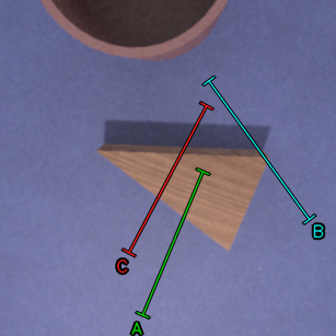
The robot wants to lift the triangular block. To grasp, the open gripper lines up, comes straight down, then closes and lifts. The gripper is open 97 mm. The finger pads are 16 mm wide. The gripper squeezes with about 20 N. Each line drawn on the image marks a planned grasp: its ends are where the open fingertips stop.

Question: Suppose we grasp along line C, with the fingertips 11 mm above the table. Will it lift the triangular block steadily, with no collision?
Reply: Yes.
